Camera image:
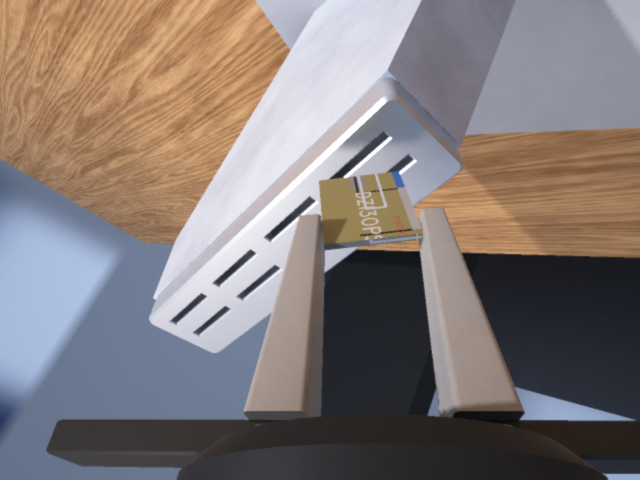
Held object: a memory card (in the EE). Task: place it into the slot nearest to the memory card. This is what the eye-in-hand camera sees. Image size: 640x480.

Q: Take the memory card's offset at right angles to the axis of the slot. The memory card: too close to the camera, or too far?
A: Too close
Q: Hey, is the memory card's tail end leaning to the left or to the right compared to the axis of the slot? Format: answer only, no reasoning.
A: right
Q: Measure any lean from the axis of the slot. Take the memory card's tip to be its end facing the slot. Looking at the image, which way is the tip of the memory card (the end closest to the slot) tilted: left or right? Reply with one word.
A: left
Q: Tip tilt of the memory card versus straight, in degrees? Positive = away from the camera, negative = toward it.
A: +4.6°
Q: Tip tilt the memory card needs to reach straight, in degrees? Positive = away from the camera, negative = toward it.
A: -4.6°
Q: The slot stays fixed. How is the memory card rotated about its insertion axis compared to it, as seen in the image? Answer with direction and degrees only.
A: clockwise 40.8 degrees
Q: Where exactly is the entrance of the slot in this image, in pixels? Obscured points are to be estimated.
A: (357, 160)
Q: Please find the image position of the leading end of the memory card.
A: (358, 178)
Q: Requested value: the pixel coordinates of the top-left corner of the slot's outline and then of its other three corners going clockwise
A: (327, 181), (383, 132), (389, 138), (334, 186)
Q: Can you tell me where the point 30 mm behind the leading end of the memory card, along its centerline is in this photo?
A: (372, 237)
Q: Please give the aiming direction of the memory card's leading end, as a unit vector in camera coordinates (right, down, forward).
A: [-0.05, -0.57, 0.82]
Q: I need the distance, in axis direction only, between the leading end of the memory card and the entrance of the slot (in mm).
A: 11.9 mm
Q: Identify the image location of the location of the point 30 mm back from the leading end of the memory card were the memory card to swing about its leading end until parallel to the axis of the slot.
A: (366, 245)
